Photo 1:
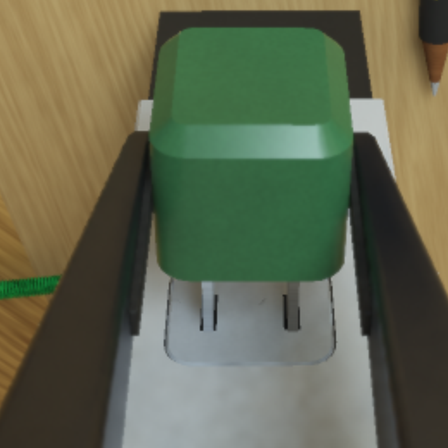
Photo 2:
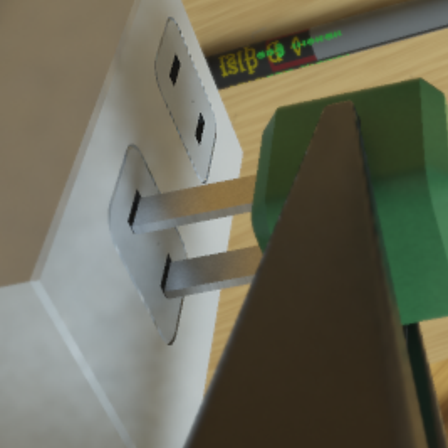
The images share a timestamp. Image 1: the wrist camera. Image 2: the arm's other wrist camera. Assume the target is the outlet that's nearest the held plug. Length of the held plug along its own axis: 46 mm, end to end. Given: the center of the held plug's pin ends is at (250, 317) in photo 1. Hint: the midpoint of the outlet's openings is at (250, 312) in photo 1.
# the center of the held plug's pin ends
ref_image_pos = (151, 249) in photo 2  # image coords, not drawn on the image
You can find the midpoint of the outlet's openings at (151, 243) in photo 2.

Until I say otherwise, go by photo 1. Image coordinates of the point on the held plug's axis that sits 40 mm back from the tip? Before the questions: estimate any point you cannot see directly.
(251, 108)
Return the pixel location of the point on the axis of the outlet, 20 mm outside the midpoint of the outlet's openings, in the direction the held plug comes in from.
(249, 215)
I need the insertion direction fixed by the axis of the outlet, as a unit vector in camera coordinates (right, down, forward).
[0.00, 0.83, 0.55]
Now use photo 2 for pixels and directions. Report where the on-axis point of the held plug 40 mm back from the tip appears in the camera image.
(422, 196)
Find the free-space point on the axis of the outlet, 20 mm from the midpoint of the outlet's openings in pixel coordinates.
(283, 216)
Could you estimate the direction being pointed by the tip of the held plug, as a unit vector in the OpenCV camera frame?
[-0.97, 0.20, 0.13]
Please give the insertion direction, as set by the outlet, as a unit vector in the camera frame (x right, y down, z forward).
[-0.97, 0.21, 0.13]
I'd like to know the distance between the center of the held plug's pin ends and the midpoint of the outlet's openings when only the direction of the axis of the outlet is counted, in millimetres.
0.2 mm
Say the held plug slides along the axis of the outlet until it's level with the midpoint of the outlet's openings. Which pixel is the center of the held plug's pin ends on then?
(150, 249)
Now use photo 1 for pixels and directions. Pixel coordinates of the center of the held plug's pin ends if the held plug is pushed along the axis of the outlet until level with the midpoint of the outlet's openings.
(250, 318)
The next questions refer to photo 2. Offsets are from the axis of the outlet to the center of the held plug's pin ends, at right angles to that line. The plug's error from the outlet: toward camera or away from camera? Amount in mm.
Toward camera, 0.9 mm.
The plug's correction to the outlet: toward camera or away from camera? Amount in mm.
Away from camera, 0.9 mm.
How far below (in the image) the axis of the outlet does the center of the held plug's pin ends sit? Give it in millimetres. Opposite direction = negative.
+0.8
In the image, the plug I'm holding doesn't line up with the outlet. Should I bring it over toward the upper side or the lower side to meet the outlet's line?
upper
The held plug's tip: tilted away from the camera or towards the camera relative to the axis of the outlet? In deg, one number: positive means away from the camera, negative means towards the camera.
0
